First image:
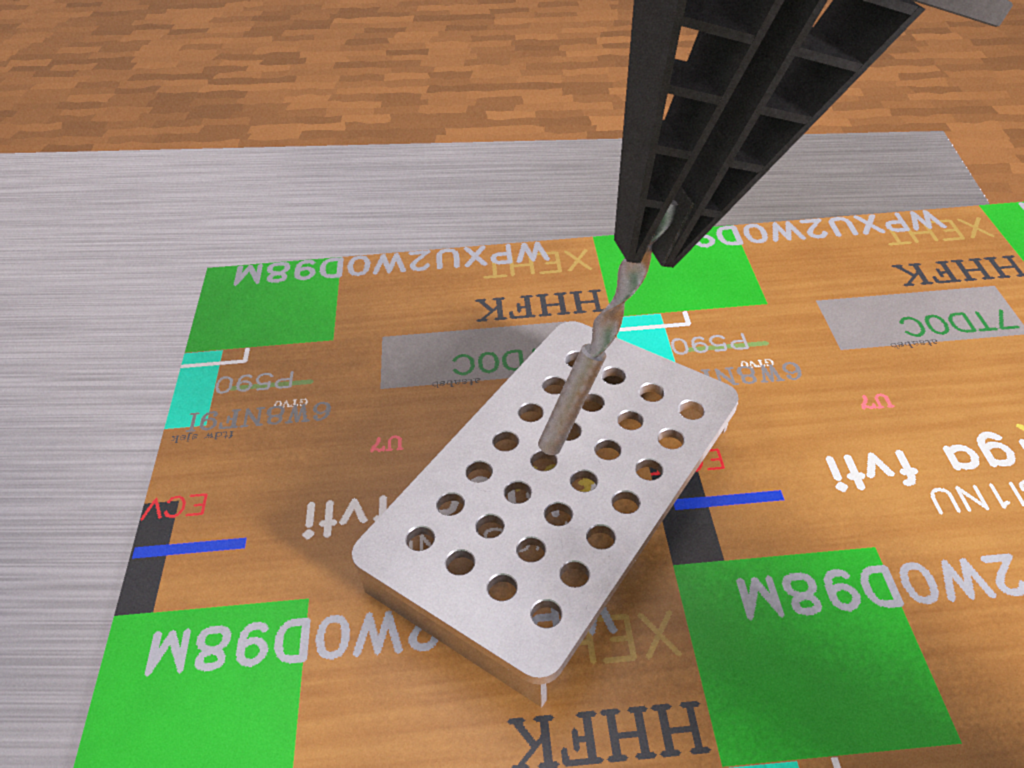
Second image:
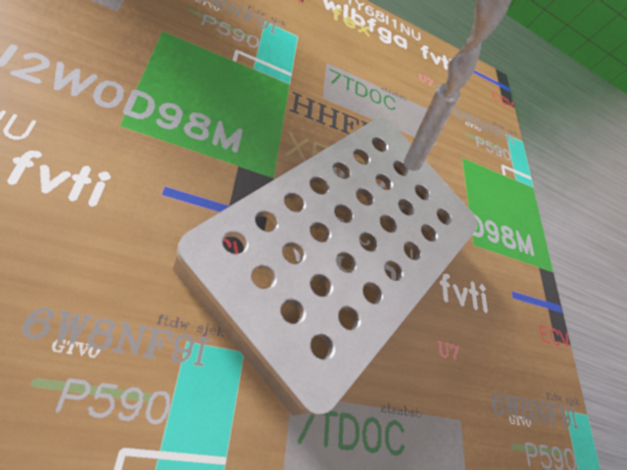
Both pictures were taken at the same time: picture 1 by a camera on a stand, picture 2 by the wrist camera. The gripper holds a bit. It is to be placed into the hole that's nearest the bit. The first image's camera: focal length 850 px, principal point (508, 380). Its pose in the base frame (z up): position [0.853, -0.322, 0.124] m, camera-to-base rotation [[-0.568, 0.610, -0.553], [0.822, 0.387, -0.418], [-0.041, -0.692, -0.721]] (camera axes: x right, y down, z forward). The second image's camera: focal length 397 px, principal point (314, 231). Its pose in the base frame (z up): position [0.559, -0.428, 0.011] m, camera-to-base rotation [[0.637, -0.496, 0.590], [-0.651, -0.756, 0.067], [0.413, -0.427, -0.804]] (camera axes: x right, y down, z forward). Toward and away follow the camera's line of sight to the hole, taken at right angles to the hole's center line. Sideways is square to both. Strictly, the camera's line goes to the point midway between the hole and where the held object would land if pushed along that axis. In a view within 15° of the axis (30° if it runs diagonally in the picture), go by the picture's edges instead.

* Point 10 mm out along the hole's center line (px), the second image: (375, 186)
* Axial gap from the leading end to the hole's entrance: 35 mm
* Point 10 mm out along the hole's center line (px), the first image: (558, 497)
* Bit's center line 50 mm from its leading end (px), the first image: (603, 332)
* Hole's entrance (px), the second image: (365, 196)
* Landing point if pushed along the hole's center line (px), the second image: (370, 202)
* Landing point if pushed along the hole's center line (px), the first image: (549, 508)
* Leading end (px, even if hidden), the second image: (412, 164)
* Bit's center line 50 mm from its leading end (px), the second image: (457, 74)
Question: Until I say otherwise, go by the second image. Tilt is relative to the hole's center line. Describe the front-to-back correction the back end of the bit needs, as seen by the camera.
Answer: Leaning away from the camera
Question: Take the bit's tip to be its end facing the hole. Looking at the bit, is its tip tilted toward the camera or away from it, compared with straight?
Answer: away
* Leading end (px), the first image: (548, 448)
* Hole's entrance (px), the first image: (558, 513)
